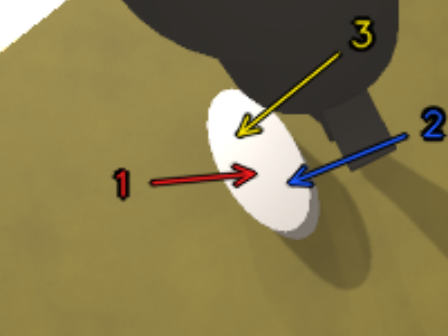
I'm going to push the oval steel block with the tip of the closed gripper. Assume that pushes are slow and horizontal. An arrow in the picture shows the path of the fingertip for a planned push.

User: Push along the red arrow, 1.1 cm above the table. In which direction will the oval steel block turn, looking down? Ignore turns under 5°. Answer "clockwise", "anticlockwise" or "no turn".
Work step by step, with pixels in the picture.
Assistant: The push goes from [152, 182] to [253, 173].
In the picture, it goes mostly right.
The center of mass is at [266, 168]. Projected to the push's height, it's at [269, 171].
The push's line passes through the center of mass.
Pushing right, through the center of mass, slides it with almost no turn.
Answer: no turn
